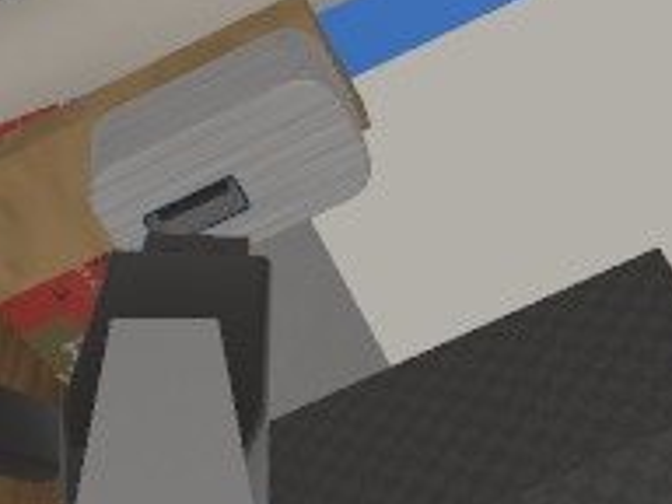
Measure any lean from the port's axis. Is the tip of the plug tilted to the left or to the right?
The tip is tilted to the right.
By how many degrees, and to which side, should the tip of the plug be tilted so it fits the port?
6° to the left
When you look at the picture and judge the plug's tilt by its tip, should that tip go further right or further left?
The tip should go further left.
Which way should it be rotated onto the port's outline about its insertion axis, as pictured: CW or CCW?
CCW
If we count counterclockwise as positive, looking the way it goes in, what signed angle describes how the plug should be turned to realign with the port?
28°
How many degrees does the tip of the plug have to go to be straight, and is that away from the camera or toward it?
15°, toward the camera
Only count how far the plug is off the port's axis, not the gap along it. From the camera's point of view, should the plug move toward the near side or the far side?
Toward the far side.
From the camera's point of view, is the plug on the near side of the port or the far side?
The near side.
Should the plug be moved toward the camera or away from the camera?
away from the camera
